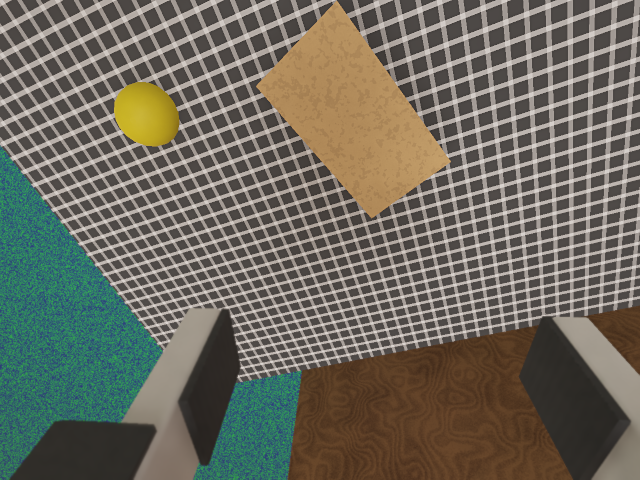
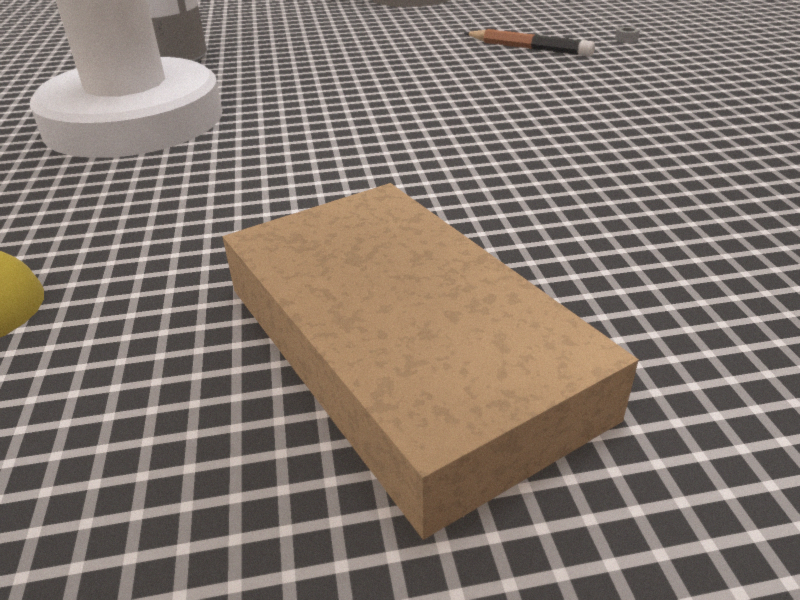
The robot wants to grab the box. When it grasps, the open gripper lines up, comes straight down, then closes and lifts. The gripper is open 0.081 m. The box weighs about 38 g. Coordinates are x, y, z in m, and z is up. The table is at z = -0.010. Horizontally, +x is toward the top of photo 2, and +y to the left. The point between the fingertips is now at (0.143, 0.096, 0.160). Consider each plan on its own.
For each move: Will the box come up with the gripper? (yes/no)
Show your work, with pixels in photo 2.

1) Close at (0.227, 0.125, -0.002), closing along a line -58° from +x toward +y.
Open fingertips: (209, 268) and (413, 200)
Their height above the table: 0.008 m
Way in: clear.
The fingers overlap it by 0.013 m from their tips.
Width at the pads: 0.062 m
Once gripped, the pads press on it head-on.
Weight: about 38 g
Center of mass: (402, 319), 0.055 m horizontally from the middle of where it's gripped
The pads can hold that.
Answer: yes

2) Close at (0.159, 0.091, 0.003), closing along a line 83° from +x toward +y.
Open fingertips: (268, 338) and (568, 357)
Their height above the table: 0.013 m
Way in: a finger hits the box at (571, 314).
Answer: no

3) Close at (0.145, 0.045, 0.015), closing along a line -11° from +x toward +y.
Open fingertips: (617, 478) and (599, 252)
Their height above the table: 0.025 m
Way in: clear.
Between the pads: nothing. They close 0.004 m short of it.
Answer: no

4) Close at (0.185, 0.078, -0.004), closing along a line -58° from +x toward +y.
Open fingertips: (341, 356) and (556, 264)
Their height above the table: 0.006 m
Way in: a finger hits the box at (351, 338).
Answer: no

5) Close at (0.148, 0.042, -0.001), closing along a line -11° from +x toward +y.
Open fingertips: (614, 513) and (598, 290)
Their height above the table: 0.009 m
Way in: clear.
The fingers overlap it by 0.013 m from their tips.
They meet a corner or a slope.
That's too steep for friction to hold.
Answer: no

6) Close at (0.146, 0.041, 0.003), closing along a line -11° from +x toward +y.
Open fingertips: (626, 510) and (606, 283)
Their height above the table: 0.013 m
Way in: clear.
The fingers overlap it by 0.009 m from their tips.
They meet a corner or a slope.
That's too steep for friction to hold.
Answer: no
